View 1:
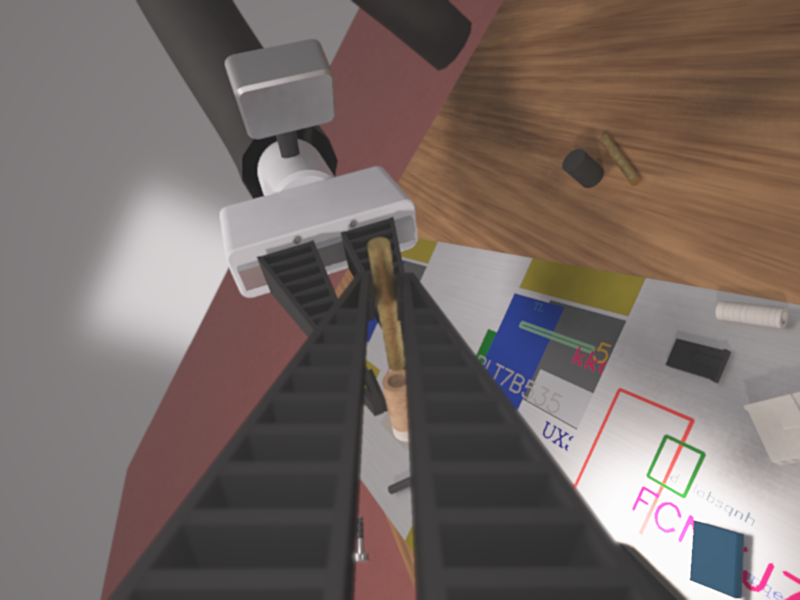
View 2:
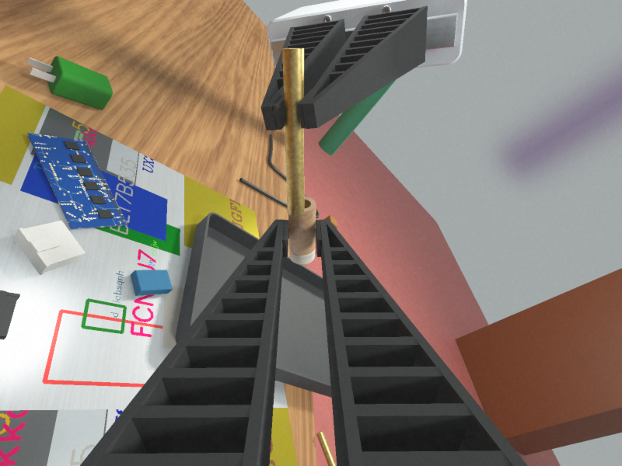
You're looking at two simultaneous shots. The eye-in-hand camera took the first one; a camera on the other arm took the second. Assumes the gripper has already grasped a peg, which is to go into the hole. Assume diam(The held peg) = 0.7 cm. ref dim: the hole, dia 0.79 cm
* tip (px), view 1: [396, 364]
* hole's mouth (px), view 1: [397, 380]
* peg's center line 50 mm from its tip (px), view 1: [382, 267]
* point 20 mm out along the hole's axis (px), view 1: [389, 341]
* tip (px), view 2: [295, 212]
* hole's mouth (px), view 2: [301, 203]
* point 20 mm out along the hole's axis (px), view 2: [301, 161]
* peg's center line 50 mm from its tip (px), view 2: [293, 80]
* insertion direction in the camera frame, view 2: [0.00, 0.79, 0.62]
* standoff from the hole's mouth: 1 mm
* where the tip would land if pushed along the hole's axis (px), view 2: [295, 213]
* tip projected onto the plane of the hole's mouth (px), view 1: [396, 365]

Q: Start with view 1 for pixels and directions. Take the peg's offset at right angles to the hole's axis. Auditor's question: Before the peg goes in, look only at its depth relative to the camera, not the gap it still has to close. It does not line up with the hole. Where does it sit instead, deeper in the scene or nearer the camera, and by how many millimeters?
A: Deeper in the scene, 8 mm

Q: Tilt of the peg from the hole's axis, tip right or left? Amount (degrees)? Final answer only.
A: left, 2 deg

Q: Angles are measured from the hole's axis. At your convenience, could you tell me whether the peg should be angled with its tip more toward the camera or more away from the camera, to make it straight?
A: Toward

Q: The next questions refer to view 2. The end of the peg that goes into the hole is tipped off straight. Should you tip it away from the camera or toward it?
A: away
